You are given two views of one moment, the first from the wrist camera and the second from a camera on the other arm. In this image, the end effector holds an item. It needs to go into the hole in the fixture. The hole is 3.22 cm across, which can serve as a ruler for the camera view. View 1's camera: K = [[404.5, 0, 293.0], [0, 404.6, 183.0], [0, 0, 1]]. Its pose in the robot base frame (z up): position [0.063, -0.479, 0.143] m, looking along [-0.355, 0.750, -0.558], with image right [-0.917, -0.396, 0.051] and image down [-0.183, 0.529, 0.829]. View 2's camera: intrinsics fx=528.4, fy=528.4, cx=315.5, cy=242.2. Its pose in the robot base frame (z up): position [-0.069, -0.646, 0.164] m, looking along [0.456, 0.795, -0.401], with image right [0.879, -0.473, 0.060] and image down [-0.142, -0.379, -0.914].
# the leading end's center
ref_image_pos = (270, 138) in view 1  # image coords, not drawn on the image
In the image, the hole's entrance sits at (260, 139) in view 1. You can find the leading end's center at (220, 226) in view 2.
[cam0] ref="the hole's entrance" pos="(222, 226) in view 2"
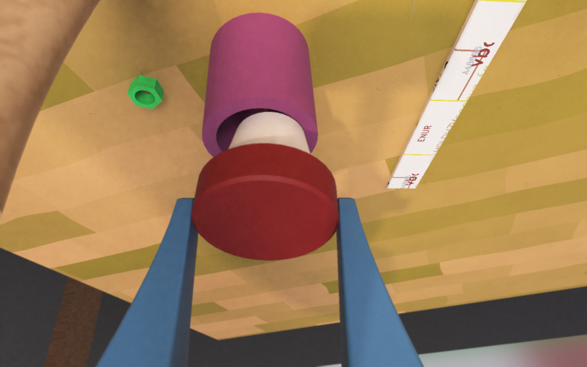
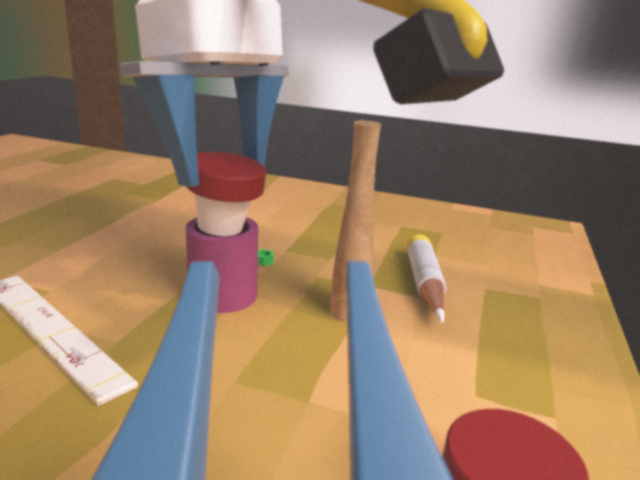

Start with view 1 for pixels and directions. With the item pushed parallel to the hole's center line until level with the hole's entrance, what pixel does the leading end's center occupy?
(270, 135)

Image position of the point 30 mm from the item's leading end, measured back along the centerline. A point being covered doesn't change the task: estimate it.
(266, 205)

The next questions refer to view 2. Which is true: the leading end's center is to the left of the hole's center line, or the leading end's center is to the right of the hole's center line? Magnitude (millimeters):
left, 1 mm

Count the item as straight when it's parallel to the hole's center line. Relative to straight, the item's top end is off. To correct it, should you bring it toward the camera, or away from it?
away

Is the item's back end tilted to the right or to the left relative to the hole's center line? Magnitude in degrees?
right, 6°

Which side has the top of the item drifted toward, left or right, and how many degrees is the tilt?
Right, 6°

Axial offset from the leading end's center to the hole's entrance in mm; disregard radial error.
2 mm

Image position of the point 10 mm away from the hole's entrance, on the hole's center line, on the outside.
(222, 210)

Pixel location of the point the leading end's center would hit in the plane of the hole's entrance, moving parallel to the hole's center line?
(220, 228)

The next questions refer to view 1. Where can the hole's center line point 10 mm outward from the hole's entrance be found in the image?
(260, 161)

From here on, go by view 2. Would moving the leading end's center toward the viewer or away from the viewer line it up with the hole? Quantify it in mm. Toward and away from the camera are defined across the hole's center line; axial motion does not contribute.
away, 4 mm

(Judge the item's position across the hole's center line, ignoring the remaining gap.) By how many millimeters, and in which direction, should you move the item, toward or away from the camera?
4 mm away from the camera

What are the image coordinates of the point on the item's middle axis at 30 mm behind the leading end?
(225, 177)

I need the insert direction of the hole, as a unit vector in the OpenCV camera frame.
[-0.06, 0.91, 0.40]
